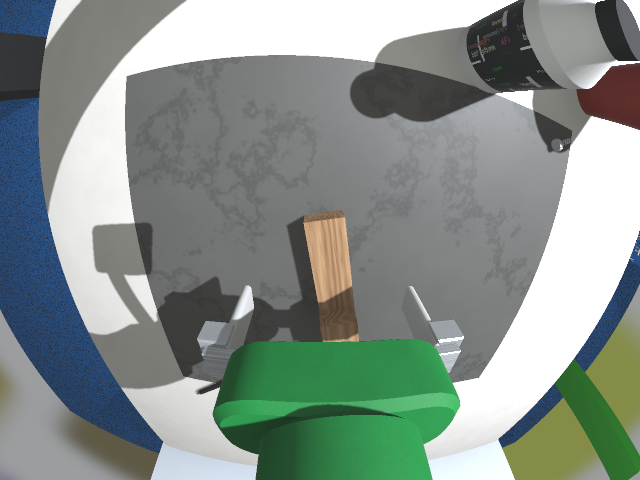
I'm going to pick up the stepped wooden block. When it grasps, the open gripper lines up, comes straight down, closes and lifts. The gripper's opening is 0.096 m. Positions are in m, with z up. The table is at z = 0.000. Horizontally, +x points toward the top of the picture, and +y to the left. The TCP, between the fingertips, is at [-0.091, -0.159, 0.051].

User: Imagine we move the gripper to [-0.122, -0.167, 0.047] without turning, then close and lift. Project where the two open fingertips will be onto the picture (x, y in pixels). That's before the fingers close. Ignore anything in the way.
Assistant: [271, 329] and [404, 327]

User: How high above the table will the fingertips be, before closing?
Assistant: 0.047 m

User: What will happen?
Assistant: The fingers miss it, and close on air.

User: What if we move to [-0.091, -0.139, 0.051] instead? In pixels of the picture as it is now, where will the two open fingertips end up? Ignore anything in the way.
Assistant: [224, 296] and [374, 299]

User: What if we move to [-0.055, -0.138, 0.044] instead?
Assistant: [215, 241] and [375, 243]

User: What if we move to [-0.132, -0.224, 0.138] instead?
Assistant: [369, 458] and [518, 420]

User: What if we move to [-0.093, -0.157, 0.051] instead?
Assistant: [251, 299] and [401, 300]

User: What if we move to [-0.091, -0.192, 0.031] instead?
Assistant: [306, 281] and [436, 279]

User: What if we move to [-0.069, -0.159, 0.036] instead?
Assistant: [253, 255] and [402, 257]

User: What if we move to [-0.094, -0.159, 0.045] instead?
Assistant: [255, 295] and [400, 295]

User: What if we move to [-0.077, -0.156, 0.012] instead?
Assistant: [257, 250] and [388, 252]
